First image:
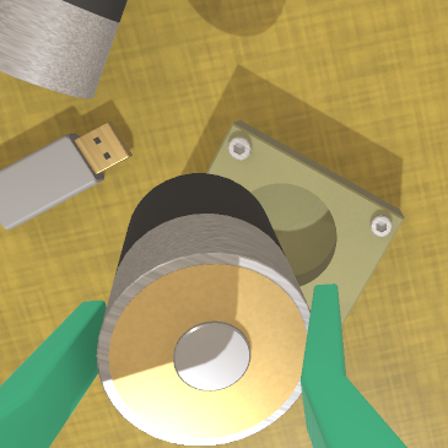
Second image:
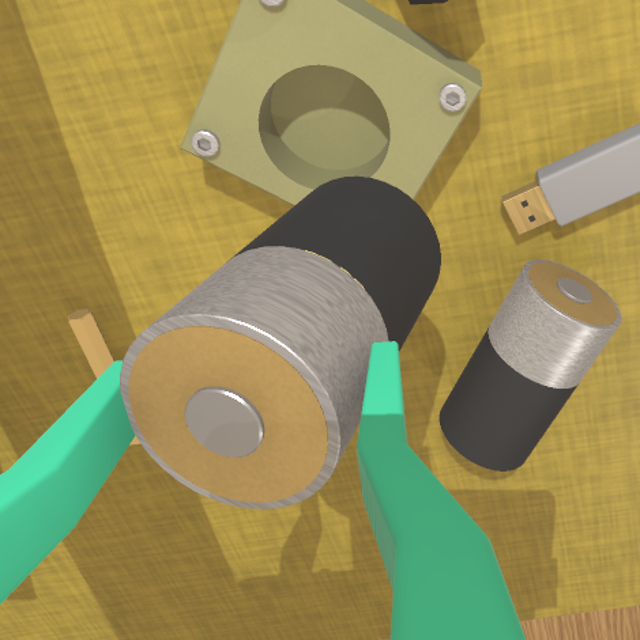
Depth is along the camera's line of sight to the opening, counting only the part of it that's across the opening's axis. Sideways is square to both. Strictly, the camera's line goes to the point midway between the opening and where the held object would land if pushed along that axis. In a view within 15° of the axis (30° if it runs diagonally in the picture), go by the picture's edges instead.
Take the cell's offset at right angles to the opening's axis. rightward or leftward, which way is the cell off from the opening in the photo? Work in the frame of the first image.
leftward
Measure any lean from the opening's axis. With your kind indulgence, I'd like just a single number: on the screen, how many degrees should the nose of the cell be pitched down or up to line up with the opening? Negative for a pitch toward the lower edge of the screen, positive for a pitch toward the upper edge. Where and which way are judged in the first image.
-5°
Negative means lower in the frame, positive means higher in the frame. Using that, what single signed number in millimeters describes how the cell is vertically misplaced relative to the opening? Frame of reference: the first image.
+9.6 mm
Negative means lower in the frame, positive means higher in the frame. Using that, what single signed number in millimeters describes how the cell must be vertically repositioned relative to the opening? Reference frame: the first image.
-9.6 mm
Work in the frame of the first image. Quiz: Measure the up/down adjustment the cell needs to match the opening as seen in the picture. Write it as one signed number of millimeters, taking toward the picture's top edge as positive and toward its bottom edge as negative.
-9.6 mm
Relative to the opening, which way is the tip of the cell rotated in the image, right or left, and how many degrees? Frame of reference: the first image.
Left, 12 degrees
